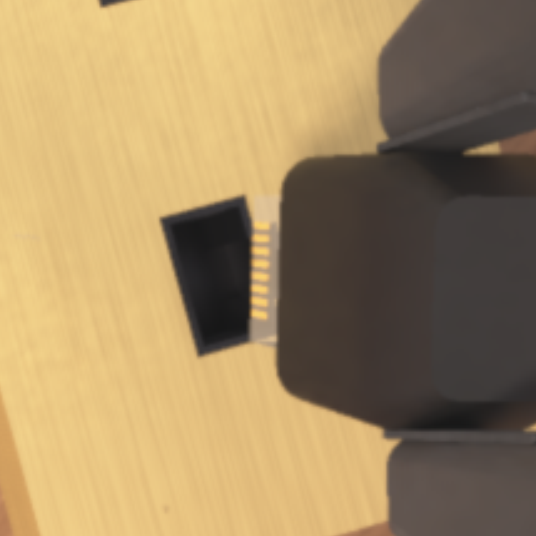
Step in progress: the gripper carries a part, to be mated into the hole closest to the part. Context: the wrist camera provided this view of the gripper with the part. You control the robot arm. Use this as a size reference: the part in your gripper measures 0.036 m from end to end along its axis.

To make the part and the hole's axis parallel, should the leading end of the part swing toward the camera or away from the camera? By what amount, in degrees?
0 degrees
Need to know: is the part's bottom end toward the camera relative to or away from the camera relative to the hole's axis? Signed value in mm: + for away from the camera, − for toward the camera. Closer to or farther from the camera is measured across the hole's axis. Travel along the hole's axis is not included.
-1.4
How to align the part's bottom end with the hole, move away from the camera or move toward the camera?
Away
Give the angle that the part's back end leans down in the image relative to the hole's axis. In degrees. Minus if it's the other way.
7
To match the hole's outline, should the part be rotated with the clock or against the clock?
against
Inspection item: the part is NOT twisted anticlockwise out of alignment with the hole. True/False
True
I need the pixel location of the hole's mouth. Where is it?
[221, 275]
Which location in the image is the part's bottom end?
[291, 268]
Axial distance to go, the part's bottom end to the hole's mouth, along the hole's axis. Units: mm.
23.9 mm
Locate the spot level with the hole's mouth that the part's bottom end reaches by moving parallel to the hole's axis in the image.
[208, 285]
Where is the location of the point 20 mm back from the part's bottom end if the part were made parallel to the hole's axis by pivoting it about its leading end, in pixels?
[385, 249]
